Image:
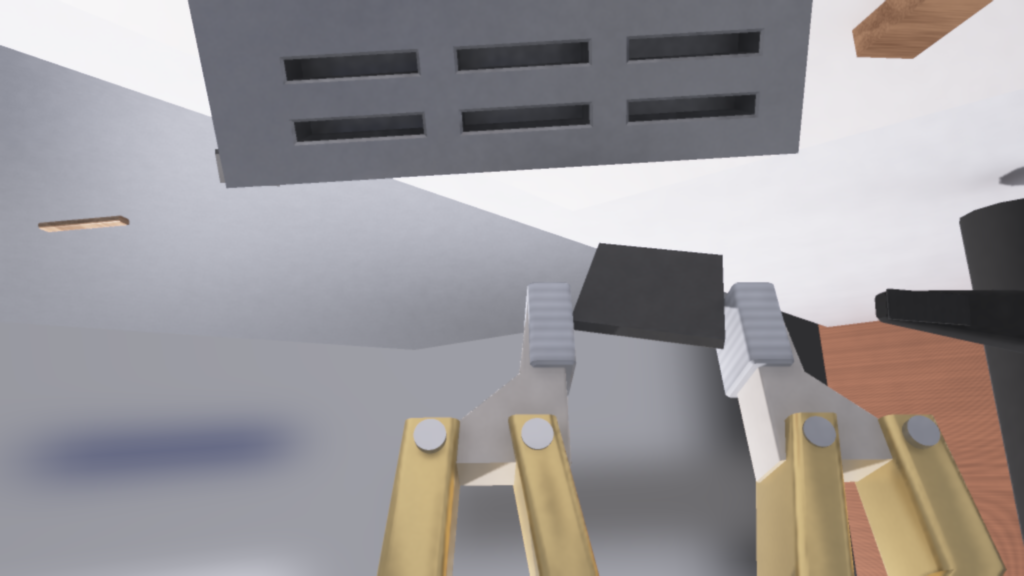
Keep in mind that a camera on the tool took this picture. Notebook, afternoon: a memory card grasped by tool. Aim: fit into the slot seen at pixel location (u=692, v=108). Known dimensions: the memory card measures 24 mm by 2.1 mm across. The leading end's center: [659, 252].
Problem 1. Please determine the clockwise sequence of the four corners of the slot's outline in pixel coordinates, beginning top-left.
[629, 102], [757, 94], [755, 114], [629, 122]

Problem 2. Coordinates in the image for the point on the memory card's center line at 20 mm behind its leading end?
[651, 299]

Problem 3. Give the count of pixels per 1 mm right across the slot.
4.9

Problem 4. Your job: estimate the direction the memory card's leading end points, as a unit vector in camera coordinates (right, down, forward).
[0.26, -0.44, 0.86]

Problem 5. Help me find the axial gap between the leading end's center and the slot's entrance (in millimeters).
13

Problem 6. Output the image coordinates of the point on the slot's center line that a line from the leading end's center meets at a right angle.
[711, 115]

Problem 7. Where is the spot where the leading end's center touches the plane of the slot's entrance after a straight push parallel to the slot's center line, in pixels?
[645, 235]

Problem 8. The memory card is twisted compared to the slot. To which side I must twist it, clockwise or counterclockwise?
Counterclockwise

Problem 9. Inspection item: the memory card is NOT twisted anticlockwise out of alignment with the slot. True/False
True

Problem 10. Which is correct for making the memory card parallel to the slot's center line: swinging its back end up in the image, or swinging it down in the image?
Up

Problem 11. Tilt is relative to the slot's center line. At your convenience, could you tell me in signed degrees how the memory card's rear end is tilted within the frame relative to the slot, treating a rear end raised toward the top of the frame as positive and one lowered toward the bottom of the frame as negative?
-7°

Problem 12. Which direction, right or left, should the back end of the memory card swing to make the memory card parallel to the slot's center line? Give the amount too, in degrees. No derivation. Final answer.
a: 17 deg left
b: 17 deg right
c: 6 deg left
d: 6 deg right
b

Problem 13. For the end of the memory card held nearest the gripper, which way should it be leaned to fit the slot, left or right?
right

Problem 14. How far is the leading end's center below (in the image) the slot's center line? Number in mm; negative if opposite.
+27

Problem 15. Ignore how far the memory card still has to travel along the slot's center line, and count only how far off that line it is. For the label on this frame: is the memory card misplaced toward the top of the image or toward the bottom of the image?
Bottom
